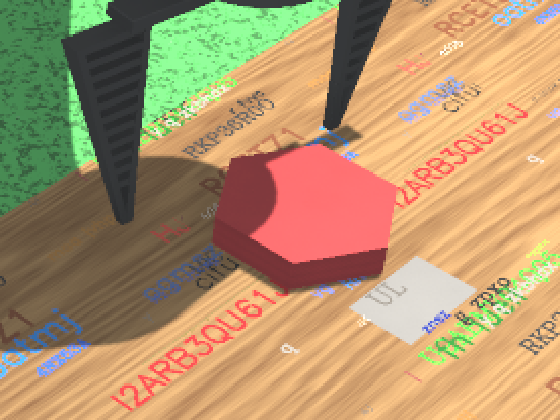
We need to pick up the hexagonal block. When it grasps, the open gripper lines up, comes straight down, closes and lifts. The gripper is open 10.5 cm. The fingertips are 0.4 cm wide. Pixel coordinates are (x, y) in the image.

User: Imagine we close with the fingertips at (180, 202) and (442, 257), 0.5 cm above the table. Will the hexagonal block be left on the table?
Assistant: No.
